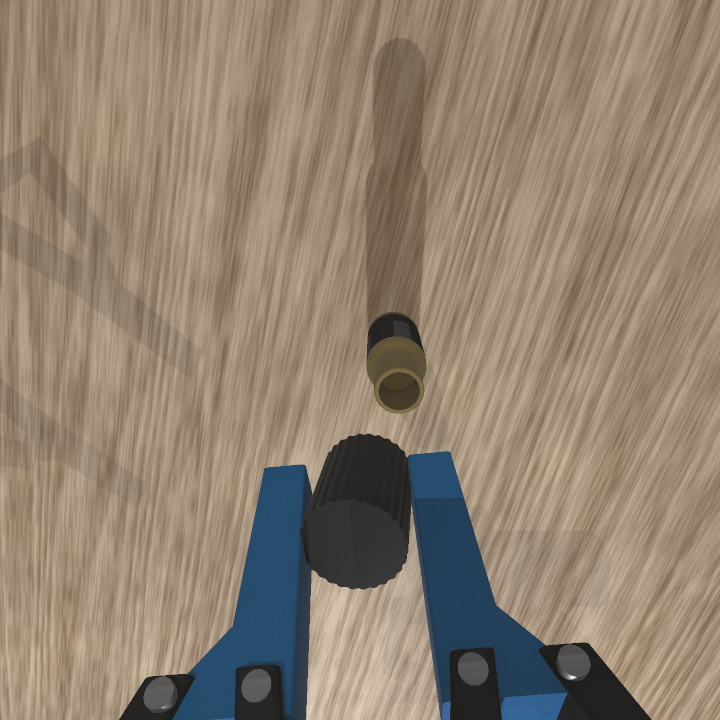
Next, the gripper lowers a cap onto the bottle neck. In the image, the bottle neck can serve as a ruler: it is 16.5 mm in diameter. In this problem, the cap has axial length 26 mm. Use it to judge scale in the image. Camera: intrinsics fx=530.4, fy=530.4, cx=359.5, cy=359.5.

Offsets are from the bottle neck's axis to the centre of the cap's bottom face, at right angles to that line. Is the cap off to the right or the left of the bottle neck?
It's off to the left.
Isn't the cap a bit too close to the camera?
Yes
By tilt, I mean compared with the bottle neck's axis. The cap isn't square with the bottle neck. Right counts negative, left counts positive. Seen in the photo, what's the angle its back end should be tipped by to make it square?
-6°
